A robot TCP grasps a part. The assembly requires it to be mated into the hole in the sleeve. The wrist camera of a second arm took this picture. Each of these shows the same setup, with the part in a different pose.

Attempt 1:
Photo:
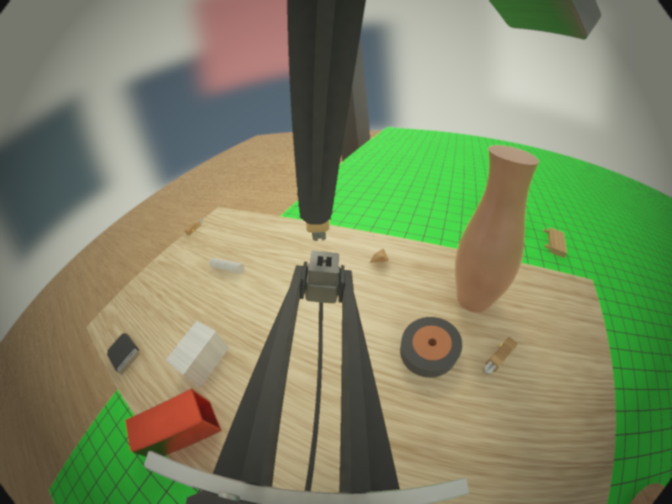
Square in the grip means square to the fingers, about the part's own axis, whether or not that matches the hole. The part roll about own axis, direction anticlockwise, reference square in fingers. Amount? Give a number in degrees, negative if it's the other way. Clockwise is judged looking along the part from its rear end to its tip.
-0.2
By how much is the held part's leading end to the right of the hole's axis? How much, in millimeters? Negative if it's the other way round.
-3.4
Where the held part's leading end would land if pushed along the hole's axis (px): (318, 250)

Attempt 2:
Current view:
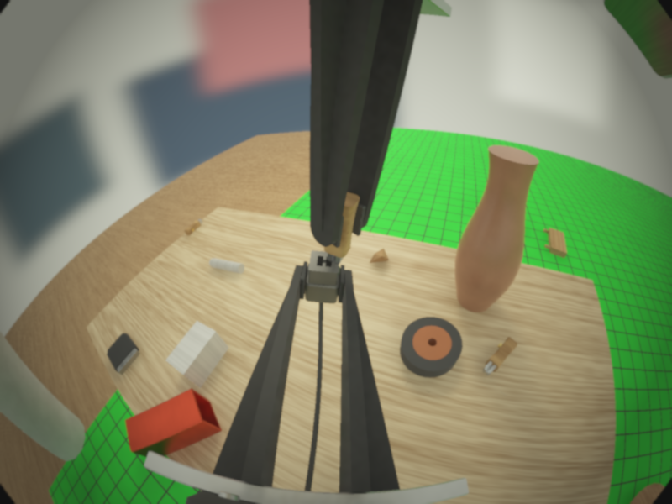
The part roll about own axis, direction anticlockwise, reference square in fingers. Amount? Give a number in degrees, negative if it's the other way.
22.6
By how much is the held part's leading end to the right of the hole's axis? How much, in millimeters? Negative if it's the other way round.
5.7
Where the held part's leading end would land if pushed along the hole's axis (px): (335, 260)

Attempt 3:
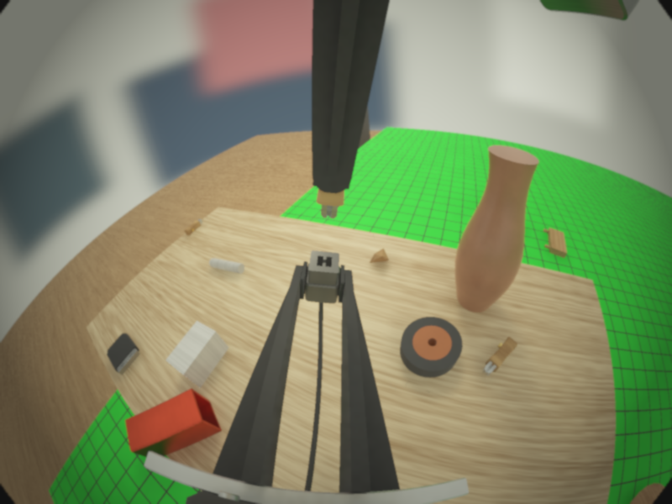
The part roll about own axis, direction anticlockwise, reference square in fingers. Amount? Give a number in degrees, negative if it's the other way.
0.0
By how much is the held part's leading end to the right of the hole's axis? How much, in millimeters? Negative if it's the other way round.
0.0
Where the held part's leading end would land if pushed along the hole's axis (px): (324, 261)

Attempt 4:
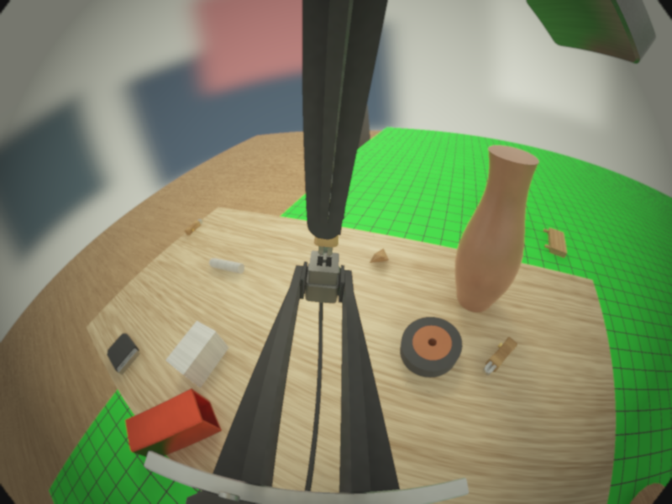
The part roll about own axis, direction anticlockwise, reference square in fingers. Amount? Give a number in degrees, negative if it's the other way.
6.2
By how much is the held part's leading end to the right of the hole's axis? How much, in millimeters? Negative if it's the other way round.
0.0
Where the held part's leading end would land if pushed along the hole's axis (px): (324, 261)

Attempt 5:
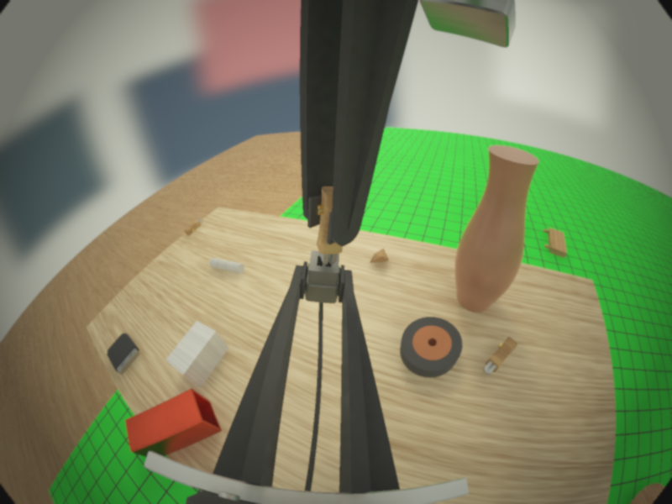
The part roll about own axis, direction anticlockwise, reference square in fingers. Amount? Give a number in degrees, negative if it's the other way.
-26.3
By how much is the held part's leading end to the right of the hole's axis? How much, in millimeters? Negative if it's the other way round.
1.6
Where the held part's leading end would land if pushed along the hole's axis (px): (327, 264)

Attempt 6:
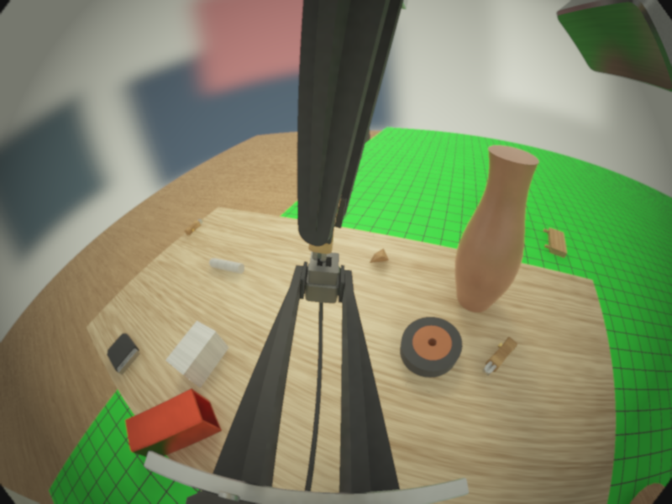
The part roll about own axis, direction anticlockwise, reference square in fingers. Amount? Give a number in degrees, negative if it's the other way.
16.6
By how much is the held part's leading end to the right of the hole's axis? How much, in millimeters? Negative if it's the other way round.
-2.7
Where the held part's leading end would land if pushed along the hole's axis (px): (319, 260)

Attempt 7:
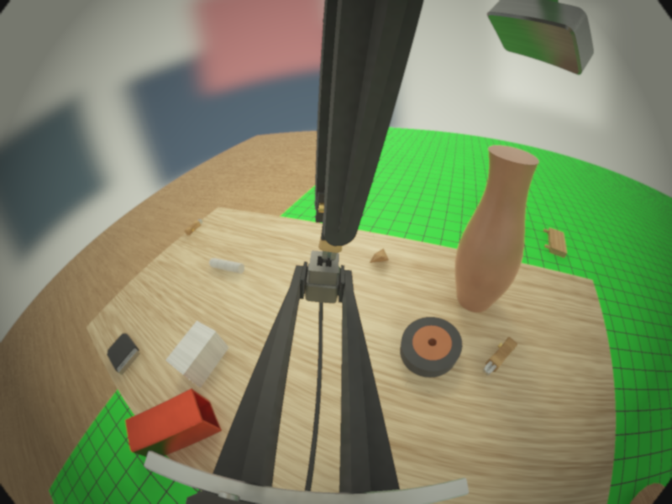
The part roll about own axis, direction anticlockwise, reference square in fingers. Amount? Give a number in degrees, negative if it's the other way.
-18.2
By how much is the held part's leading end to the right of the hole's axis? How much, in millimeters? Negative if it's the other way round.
2.0
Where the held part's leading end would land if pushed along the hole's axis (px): (328, 260)

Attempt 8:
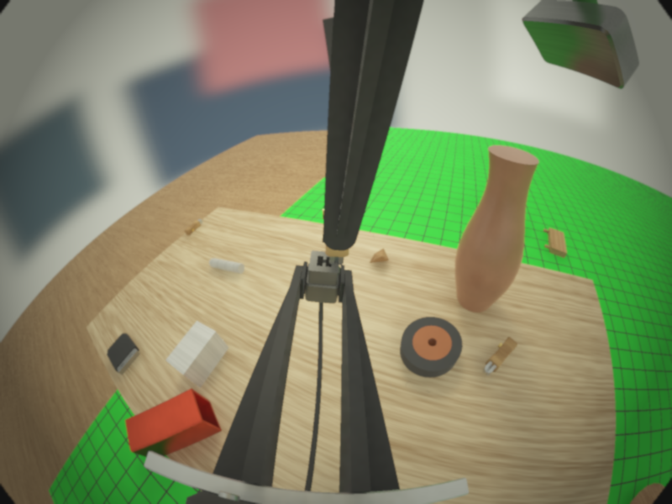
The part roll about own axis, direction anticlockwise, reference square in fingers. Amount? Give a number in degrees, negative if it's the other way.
0.0
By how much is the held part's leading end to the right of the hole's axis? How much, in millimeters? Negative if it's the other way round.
6.0
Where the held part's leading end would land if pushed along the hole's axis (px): (336, 262)
